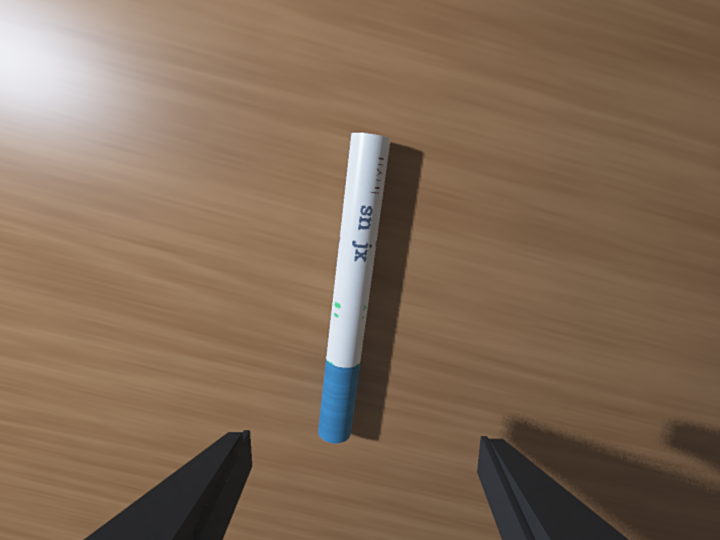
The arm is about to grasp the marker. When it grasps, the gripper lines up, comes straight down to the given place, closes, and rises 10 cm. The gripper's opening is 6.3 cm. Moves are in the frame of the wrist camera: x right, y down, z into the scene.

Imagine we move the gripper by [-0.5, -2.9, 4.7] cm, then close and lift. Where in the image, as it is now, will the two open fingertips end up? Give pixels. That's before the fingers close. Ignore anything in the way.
[273, 321] and [429, 324]

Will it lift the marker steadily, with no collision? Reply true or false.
false

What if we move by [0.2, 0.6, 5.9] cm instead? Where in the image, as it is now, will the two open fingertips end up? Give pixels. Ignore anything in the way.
[296, 397] and [440, 401]

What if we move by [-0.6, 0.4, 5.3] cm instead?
[273, 397] and [423, 400]
